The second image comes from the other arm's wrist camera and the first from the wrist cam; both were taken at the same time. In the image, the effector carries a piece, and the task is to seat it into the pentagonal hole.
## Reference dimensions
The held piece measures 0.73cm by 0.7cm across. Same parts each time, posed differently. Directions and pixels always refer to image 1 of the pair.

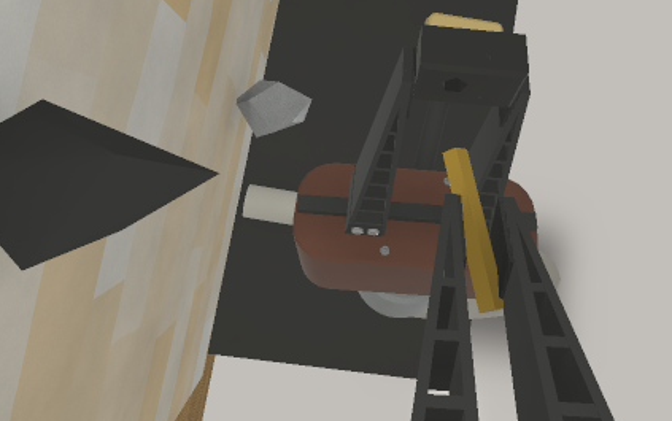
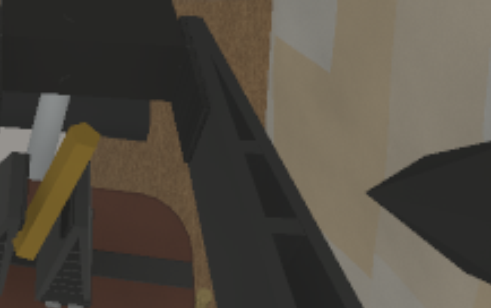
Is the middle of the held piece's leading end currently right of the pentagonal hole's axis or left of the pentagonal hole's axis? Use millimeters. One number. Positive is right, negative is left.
0
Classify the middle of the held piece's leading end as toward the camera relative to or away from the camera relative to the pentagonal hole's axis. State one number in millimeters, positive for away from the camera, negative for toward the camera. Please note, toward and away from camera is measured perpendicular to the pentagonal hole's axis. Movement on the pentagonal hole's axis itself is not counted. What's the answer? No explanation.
0
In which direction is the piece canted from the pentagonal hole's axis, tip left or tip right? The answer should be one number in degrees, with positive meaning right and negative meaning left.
-12
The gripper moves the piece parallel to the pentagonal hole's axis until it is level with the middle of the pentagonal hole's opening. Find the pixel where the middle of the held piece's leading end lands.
(454, 86)

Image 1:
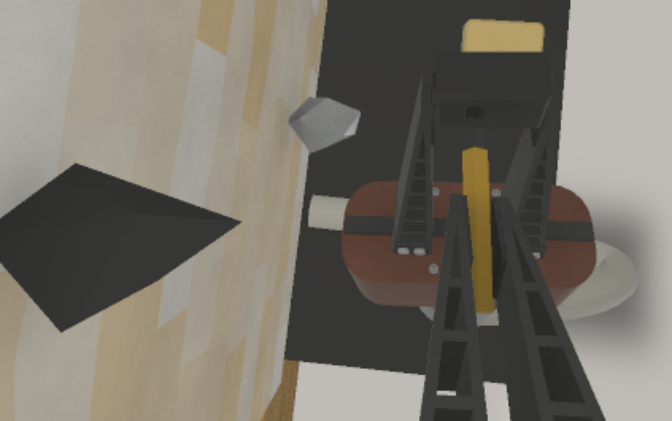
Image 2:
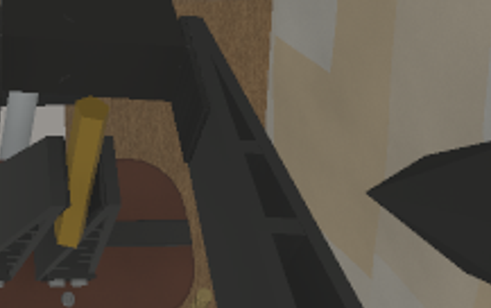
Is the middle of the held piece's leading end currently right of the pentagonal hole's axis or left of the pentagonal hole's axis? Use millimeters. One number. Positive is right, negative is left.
0
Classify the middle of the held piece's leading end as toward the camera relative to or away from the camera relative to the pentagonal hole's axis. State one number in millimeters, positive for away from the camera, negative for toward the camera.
2
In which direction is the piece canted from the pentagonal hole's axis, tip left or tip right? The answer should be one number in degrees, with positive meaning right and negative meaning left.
0
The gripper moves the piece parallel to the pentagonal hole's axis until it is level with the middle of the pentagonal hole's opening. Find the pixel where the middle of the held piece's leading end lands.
(474, 116)
